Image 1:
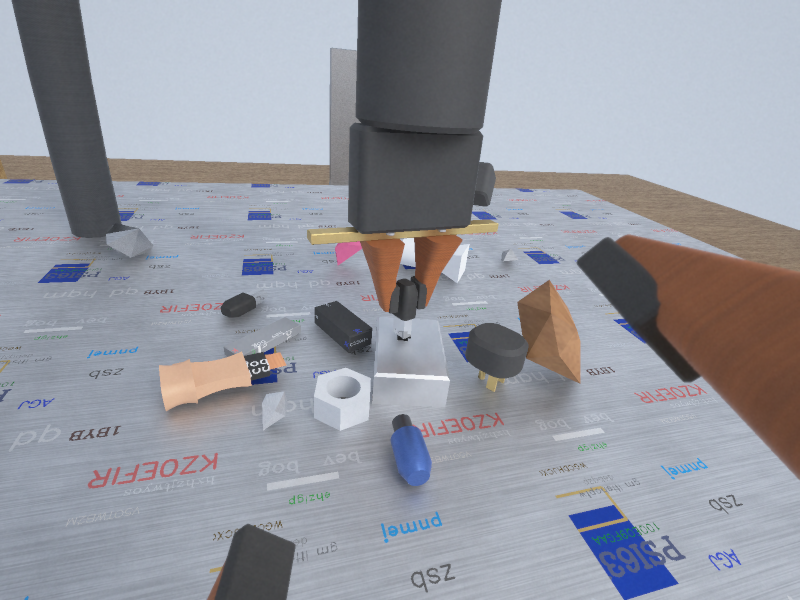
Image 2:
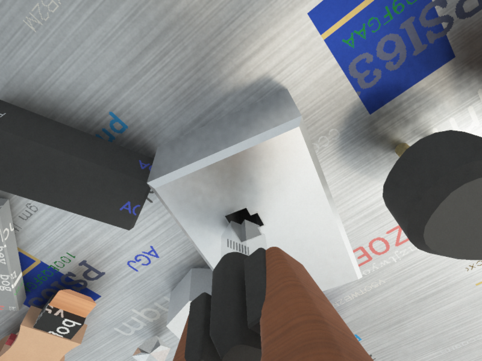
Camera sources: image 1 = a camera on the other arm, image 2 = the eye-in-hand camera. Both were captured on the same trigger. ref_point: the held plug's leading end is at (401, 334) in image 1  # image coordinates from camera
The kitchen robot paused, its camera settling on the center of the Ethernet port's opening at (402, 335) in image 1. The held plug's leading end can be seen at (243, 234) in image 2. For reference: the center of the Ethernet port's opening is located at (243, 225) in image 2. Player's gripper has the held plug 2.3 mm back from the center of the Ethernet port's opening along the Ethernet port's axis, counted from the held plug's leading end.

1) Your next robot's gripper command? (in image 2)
Roll the held plug 37 deg clockwise, as seen from its back end. Shift the held plug 1.7 mm toward the viewer. Then push it straight in.
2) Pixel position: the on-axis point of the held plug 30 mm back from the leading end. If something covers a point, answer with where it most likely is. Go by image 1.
(404, 294)
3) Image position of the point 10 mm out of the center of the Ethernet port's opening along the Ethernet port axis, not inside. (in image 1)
(403, 323)
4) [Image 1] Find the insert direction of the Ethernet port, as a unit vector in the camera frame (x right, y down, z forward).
[-0.08, 0.88, 0.48]
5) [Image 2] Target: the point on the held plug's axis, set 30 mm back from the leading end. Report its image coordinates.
(248, 320)
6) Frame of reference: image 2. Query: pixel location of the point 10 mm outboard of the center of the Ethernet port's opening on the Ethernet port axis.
(246, 248)
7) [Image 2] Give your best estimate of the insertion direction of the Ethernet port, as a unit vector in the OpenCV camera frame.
[-0.06, -0.55, 0.83]
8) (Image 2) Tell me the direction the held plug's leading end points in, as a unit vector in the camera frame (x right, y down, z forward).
[-0.04, -0.52, 0.85]
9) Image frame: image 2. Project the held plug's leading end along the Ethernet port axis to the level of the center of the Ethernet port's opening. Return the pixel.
(242, 229)
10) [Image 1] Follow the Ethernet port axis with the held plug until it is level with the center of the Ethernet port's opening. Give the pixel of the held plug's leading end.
(401, 336)
